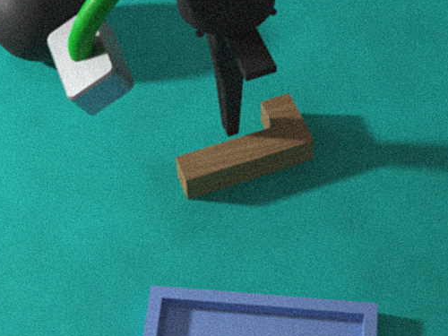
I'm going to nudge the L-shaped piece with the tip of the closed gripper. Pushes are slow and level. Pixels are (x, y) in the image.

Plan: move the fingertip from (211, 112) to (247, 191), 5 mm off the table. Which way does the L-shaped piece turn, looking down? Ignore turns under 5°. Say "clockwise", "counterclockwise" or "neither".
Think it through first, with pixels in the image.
In the image, it goes mostly down.
The center of mass is at (252, 150). Projected to the push's height, it's at (252, 155).
The push's line passes left of the center of mass.
Pushing down, left of the center of mass, turns it counterclockwise.
Answer: counterclockwise
